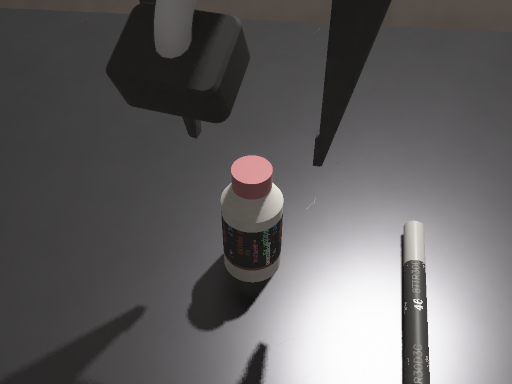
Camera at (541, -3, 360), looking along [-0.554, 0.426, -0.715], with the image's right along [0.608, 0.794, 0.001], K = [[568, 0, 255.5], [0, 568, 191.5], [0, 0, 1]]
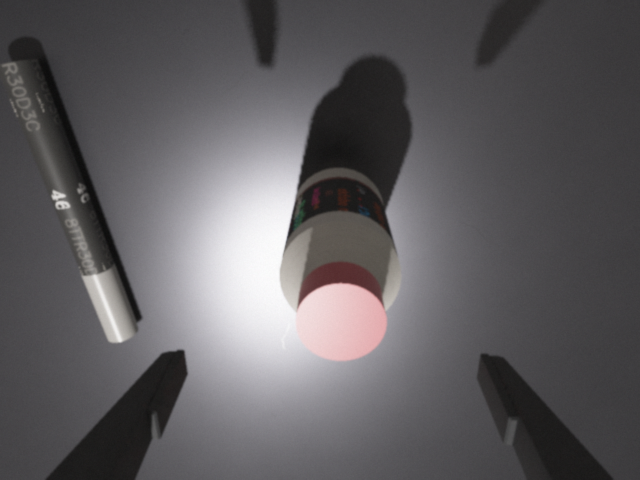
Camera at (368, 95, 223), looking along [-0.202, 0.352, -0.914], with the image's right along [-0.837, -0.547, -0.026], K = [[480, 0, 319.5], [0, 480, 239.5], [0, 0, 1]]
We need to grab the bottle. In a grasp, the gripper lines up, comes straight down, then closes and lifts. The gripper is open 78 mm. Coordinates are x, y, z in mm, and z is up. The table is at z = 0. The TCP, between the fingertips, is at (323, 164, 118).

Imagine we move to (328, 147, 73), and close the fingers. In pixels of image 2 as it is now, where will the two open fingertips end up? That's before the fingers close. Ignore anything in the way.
(233, 236) and (462, 238)

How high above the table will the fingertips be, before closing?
73 mm

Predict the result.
It slips out as the fingers close.

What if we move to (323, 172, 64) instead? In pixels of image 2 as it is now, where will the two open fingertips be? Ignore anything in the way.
(217, 284) and (424, 286)

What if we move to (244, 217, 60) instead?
(324, 437) and (498, 440)

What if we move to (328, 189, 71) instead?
(180, 319) and (387, 321)

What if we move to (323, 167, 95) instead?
(203, 320) and (452, 323)
